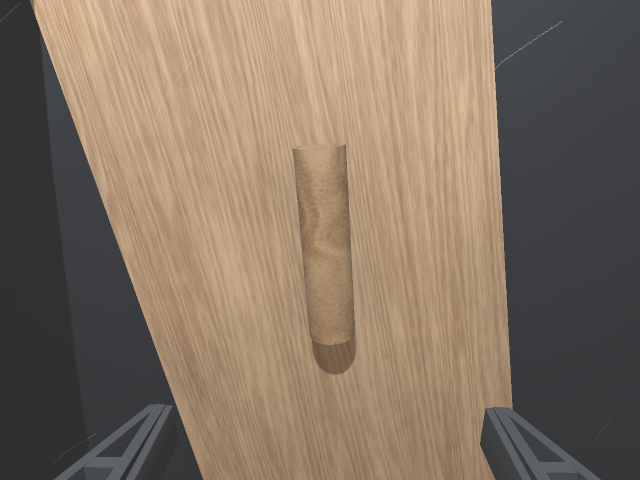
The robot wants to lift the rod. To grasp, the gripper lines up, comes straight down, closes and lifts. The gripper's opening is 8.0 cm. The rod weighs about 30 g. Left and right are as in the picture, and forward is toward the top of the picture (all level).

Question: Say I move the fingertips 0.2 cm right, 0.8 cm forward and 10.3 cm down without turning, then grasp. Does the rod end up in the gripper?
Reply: No

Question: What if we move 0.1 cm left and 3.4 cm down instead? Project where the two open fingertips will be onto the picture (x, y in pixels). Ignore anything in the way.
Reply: [210, 349] and [444, 350]

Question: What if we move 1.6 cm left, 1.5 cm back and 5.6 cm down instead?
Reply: [189, 350] and [386, 351]

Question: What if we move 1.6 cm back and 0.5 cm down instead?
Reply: [188, 456] and [469, 460]
